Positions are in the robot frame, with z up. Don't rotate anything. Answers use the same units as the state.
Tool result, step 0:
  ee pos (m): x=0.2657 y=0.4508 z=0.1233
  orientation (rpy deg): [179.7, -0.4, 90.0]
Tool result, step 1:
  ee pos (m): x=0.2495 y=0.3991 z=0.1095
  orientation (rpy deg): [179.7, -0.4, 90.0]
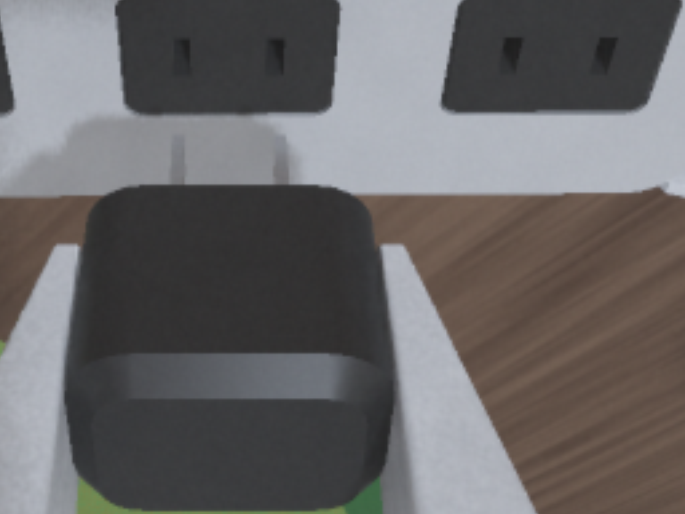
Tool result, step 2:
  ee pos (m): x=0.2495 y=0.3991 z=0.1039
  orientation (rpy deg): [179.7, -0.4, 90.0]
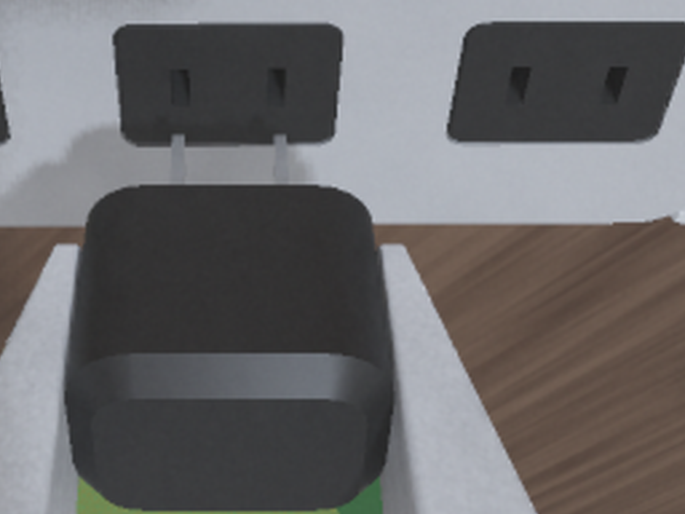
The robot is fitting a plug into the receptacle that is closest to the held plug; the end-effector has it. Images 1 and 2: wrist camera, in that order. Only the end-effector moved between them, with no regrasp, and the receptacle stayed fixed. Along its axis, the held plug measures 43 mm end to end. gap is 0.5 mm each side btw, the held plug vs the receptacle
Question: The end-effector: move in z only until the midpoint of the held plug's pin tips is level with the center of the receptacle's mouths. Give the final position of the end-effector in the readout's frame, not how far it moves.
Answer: x=0.2495 y=0.3991 z=0.0932
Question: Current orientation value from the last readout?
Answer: [179.7, -0.4, 90.0]
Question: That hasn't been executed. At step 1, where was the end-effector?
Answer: x=0.2495 y=0.3991 z=0.1095
